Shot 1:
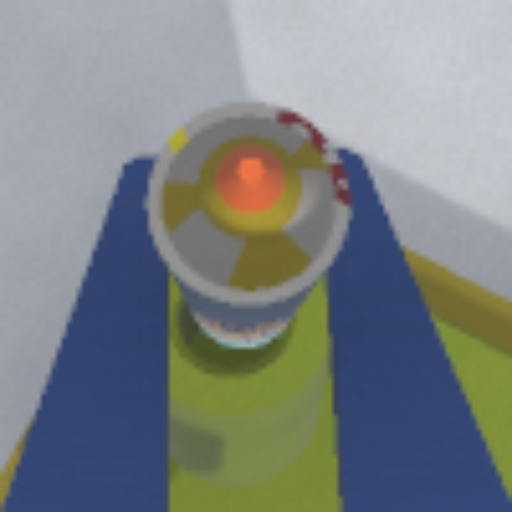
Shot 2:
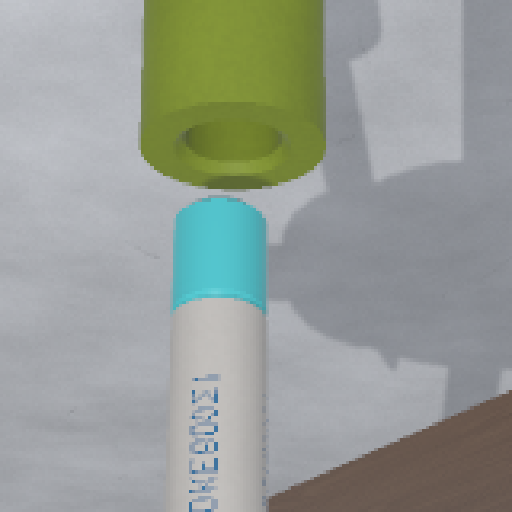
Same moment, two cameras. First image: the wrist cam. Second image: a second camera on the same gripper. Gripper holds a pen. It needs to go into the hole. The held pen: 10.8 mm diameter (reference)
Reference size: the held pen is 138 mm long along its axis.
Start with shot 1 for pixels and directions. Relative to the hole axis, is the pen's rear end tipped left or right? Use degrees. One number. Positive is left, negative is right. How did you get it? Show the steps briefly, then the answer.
Leading end at (243, 295)
50 mm back along its center line: (244, 270)
If it were straight, that would be at (239, 179)
The difference has a component of 5.1 px right
At about 12.28 px/mm, that's 5.1 / 12.28 = 0.4 mm
Its rear end leans asin(0.4 / 50) = 0° that way
Final answer: 0

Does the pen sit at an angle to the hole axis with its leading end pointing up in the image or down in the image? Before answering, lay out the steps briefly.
Leading end at (243, 295)
50 mm back along its center line: (244, 270)
If it were straight, that would be at (239, 179)
The difference has a component of 89.9 px down in the image
At about 11.99 px/mm, that's 89.9 / 11.99 = 7.5 mm
Its rear end leans asin(7.5 / 50) = 9° that way, so its leading end points up in the image
Final answer: Up
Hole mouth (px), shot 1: (230, 312)
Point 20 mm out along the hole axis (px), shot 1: (228, 274)
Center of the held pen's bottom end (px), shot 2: (220, 218)
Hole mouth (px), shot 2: (232, 148)
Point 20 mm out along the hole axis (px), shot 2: (231, 306)
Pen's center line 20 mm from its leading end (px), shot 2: (217, 370)
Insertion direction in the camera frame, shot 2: [0.01, -0.96, 0.29]
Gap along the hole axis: 9.0 mm
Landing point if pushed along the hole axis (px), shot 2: (221, 148)
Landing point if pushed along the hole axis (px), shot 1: (243, 311)

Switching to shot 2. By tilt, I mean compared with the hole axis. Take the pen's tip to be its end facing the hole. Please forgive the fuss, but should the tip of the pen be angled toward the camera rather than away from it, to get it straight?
Yes

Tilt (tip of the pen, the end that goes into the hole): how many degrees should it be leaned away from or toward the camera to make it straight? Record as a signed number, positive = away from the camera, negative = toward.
-9°
